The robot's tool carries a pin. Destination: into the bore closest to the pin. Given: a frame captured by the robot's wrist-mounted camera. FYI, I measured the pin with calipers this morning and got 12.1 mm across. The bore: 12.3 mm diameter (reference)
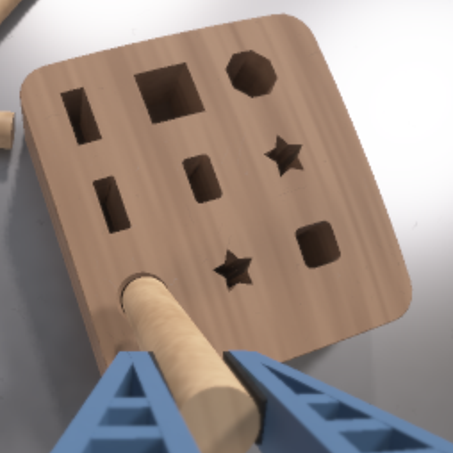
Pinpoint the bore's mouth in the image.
(143, 299)
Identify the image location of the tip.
(145, 300)
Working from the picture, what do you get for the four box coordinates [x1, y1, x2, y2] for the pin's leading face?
[122, 277, 169, 323]
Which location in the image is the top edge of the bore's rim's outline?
(143, 276)
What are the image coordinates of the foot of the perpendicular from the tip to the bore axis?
(148, 295)
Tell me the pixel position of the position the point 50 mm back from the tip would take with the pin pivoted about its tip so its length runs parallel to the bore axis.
(185, 269)
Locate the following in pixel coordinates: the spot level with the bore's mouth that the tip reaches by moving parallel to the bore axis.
(140, 304)
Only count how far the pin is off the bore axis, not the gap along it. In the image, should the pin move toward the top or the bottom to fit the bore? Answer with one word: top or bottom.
top
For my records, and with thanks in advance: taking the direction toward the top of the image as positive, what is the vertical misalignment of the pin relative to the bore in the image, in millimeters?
-1.3 mm
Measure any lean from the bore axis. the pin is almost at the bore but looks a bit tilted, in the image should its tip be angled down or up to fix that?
its tip should be angled down.
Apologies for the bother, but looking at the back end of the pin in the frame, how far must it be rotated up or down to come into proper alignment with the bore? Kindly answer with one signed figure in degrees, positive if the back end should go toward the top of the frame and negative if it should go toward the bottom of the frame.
+19°
